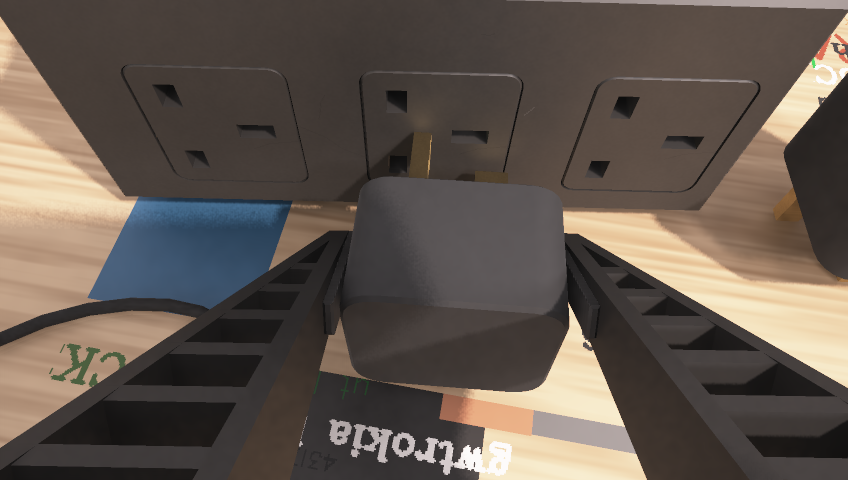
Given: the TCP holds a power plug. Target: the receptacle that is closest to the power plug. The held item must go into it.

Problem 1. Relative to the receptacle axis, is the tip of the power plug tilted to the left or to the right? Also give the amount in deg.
Right, 4°
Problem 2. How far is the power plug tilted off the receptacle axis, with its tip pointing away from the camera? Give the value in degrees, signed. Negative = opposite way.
+4
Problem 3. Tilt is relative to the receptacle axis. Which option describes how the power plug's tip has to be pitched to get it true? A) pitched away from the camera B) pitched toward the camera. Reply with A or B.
B
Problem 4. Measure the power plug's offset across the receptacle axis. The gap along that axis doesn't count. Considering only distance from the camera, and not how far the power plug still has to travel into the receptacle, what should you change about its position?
Move it closer to the camera
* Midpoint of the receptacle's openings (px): (437, 136)
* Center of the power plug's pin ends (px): (460, 173)
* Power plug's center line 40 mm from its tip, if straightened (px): (463, 322)
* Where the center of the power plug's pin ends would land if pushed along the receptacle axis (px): (460, 168)
